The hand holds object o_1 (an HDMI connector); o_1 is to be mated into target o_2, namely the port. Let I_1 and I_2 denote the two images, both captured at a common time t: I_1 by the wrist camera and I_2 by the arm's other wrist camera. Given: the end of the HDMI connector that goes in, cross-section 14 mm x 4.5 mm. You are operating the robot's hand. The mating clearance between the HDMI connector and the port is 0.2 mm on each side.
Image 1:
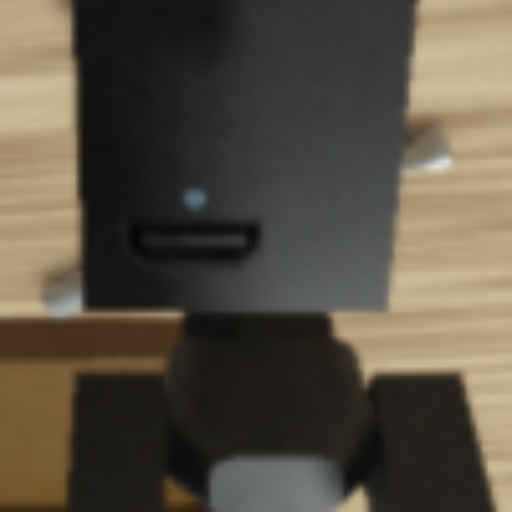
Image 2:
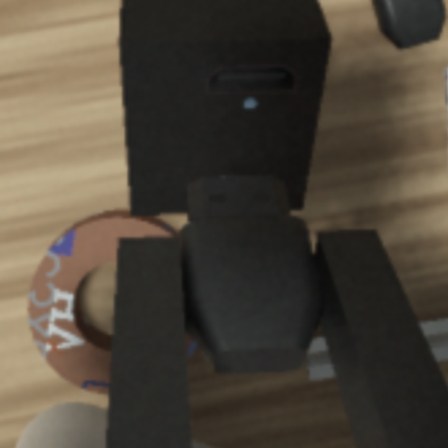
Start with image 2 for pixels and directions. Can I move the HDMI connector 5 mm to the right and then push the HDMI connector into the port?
Yes. It's already straight, so go ahead.
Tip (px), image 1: (254, 333)
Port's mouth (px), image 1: (194, 243)
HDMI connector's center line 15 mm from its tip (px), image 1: (265, 413)
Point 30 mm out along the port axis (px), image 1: (202, 373)
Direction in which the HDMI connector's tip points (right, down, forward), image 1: [0.00, -0.53, 0.85]
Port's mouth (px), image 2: (252, 79)
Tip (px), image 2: (235, 185)
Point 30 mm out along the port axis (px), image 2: (278, 219)
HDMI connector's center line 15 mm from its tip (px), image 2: (247, 273)
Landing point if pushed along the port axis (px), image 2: (221, 82)
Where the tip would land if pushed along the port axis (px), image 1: (241, 238)
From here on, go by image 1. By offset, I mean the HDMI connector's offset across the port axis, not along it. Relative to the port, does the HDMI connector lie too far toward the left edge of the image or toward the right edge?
It lies too far toward the right edge.
